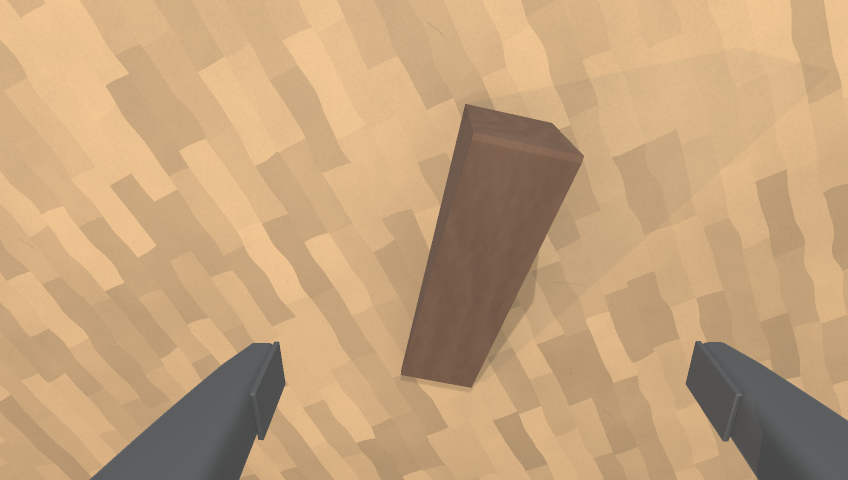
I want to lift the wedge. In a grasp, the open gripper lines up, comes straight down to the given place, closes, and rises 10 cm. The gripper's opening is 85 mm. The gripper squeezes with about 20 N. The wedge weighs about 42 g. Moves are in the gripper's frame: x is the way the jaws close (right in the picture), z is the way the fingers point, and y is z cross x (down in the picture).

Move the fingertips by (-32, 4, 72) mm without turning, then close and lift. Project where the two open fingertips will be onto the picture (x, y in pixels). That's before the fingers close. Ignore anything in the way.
(245, 239) and (496, 237)

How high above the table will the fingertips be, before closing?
11 mm

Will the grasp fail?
Yes.

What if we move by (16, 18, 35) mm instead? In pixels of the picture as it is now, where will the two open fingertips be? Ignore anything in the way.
(377, 338) and (678, 337)

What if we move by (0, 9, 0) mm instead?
(287, 397) and (680, 398)

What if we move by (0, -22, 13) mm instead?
(285, 244) and (683, 242)

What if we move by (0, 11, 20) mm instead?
(308, 346) and (646, 346)
